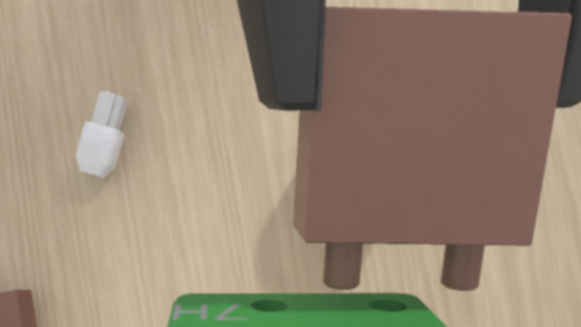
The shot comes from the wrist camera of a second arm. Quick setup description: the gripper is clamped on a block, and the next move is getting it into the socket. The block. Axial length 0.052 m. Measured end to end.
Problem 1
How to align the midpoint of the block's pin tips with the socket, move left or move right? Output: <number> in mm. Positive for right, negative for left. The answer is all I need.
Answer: -14.4
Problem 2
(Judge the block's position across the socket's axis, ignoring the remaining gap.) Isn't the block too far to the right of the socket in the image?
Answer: Yes
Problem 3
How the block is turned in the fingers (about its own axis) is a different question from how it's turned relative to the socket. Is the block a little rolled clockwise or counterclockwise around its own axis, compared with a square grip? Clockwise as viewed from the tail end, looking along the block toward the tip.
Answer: Clockwise
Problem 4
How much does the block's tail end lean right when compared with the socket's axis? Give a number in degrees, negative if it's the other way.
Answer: 1
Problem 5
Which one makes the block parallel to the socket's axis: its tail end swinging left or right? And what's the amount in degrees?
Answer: Left, 1°
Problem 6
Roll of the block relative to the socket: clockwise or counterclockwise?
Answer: Counterclockwise
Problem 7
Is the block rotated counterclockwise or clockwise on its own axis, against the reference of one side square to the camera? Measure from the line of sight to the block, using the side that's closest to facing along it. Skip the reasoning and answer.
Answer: Counterclockwise
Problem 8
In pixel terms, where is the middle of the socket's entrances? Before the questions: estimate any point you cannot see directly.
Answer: [328, 305]
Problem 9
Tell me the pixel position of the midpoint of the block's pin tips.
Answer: [400, 285]
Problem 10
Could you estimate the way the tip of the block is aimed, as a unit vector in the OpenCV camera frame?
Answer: [-0.02, 0.96, 0.29]
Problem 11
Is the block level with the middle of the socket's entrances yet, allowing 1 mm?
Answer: No
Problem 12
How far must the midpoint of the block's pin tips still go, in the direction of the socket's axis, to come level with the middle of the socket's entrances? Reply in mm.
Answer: 4.4 mm
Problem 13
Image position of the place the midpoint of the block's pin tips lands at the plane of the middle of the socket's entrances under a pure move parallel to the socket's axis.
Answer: [398, 305]
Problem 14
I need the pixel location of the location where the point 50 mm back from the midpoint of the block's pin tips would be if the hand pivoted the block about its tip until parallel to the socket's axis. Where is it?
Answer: [422, 27]
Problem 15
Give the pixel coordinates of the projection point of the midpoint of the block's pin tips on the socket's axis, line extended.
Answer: [329, 285]
